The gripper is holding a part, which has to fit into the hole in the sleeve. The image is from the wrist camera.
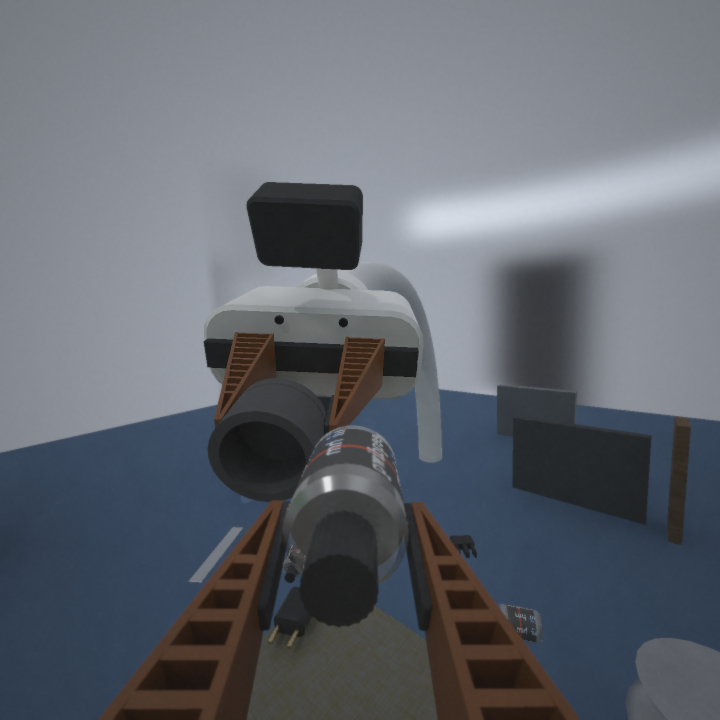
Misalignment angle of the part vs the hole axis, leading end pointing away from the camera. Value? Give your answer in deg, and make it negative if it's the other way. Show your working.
Leading end at (353,464)
30 mm back along its center line: (346,525)
If it were straight, that would be at (344,557)
The difference has a component of 27.0 px towards the camera
At about 3.51 px/mm, that's 27.0 / 3.51 = 7.7 mm
Its back end leans asin(7.7 / 30) = 15° that way, so its leading end points away from the camera
=> +15
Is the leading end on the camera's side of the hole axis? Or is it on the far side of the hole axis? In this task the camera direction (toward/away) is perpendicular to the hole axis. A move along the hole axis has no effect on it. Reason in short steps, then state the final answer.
Leading end at (353,464), hole at (262,459)
Gap along the axis ≈ 2.9 mm
Pushed straight in, it lands at (353,458)
Its miss has a component of 25.1 px towards the camera
Scale that way ≈ 2.64 px/mm
Offset = 25.1 / 2.64 = 9.5 mm
=> camera's side
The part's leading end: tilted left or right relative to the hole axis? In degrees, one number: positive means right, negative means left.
+4
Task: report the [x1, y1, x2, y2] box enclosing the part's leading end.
[318, 430, 388, 497]
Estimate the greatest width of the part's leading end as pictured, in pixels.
71 px
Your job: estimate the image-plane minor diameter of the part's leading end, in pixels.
67 px
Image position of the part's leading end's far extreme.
(342,496)
